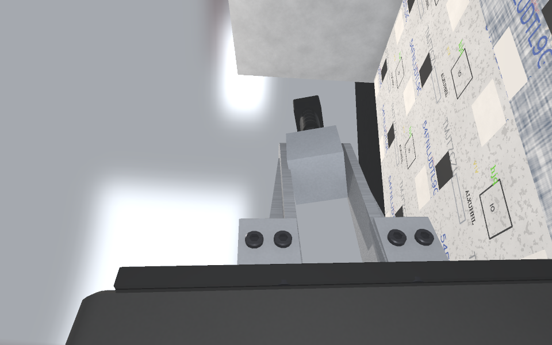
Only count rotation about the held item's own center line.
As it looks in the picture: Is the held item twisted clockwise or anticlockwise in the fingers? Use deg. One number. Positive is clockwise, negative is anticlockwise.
-13
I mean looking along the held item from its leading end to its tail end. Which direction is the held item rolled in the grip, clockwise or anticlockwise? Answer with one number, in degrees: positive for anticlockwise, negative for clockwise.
-13
